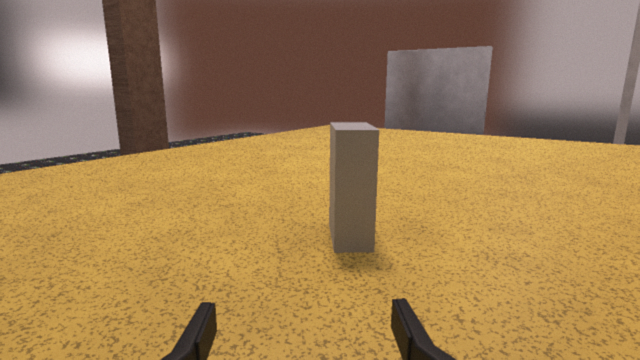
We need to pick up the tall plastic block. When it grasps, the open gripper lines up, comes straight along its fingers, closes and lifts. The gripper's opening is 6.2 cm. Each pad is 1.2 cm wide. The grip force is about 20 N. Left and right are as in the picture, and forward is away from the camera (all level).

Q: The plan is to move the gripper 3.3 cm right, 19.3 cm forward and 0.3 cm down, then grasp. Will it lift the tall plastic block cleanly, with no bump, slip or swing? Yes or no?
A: Yes

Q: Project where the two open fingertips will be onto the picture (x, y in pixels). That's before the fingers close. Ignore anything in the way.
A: (315, 186) and (388, 186)

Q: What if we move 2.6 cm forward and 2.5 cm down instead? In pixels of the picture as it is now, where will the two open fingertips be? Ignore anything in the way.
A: (235, 331) and (377, 328)

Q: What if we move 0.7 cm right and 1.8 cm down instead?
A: (239, 359) and (408, 355)

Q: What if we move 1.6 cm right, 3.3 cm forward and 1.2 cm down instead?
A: (272, 296) and (410, 293)

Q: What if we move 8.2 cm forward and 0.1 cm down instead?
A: (255, 232) and (364, 231)

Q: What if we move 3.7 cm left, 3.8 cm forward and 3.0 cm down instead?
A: (162, 325) and (295, 322)

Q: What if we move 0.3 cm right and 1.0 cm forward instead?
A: (232, 300) and (395, 297)
